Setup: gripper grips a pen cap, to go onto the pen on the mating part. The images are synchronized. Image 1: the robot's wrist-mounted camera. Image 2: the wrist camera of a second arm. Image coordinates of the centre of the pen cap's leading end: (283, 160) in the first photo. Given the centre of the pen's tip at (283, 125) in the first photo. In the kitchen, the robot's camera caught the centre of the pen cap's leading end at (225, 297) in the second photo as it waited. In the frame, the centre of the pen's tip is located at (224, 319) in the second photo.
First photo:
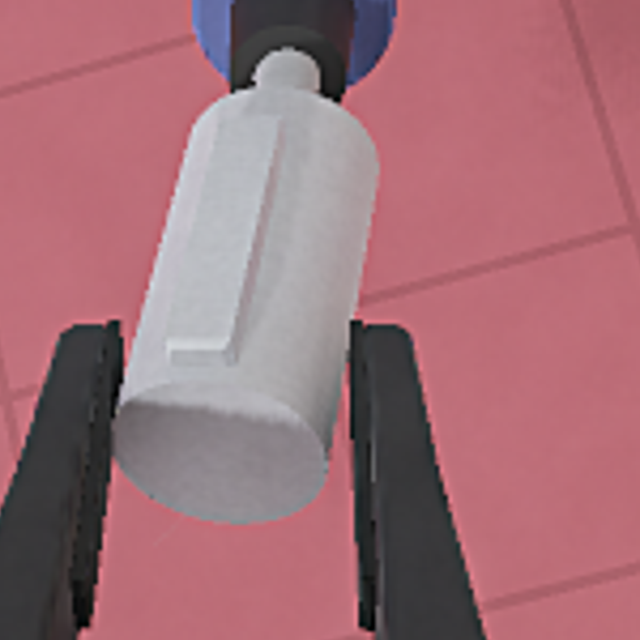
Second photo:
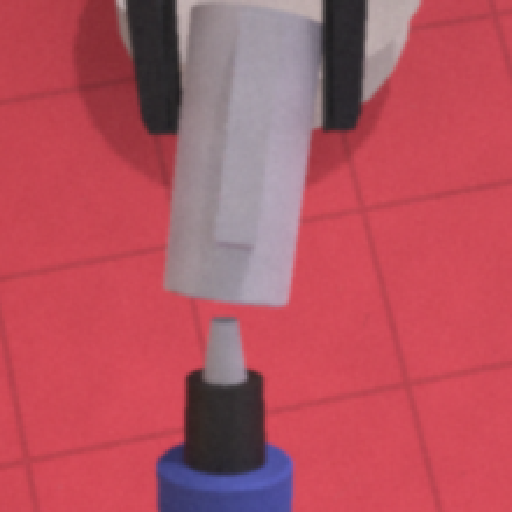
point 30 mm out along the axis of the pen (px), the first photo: (264, 363)
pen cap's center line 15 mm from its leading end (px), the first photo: (252, 298)
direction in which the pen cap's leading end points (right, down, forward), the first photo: [0.17, -0.75, 0.64]
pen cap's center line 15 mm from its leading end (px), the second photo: (241, 162)
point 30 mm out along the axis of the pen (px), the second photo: (223, 33)
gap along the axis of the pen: 2.2 mm
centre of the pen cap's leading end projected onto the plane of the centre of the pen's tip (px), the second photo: (225, 315)
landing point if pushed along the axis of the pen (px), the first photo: (284, 145)
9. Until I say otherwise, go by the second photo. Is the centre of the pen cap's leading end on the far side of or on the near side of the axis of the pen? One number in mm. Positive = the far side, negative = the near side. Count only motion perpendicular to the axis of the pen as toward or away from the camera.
+1.8
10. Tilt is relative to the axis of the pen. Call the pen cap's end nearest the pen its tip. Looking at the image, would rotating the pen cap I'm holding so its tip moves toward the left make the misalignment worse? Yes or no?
Yes
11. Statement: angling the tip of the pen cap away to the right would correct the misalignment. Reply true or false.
true
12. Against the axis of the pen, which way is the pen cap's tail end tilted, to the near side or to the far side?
far side
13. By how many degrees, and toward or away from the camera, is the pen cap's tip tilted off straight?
9 degrees, toward the camera.
